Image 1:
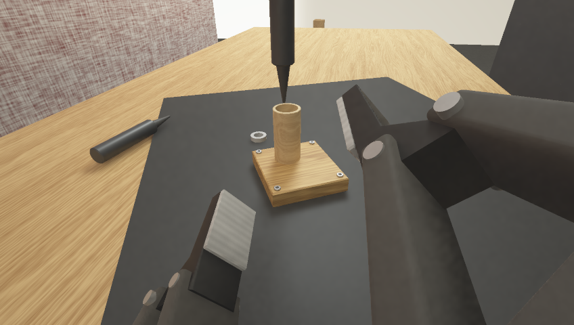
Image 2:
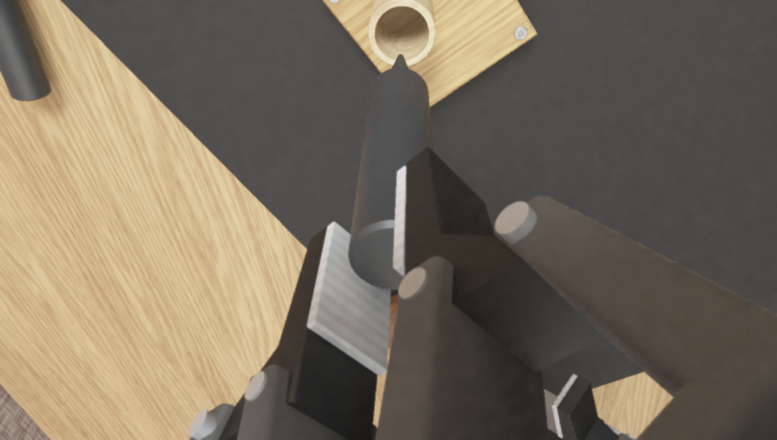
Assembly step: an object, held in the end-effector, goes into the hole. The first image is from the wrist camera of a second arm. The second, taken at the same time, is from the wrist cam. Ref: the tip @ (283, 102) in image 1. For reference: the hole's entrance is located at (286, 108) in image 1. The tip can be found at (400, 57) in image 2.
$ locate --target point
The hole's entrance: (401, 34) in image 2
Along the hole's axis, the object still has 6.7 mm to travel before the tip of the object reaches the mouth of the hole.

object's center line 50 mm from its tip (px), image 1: (282, 35)
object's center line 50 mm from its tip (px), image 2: (398, 124)
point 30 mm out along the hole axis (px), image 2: (400, 67)
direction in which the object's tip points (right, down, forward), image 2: [0.03, -0.61, 0.79]
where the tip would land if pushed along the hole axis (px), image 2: (400, 50)
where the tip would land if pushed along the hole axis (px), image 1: (284, 110)
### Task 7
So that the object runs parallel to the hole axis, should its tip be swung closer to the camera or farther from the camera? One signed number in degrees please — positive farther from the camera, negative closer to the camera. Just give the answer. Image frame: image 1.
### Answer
0
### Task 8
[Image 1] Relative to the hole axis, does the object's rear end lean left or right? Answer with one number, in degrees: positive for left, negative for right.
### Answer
0
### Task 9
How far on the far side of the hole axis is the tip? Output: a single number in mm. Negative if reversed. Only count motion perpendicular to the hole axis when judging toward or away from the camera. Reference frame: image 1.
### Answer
-5.2
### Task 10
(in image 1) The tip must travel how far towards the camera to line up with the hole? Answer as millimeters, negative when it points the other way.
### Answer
-5.2
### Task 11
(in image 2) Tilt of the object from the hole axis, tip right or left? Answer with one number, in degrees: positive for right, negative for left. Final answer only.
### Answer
0
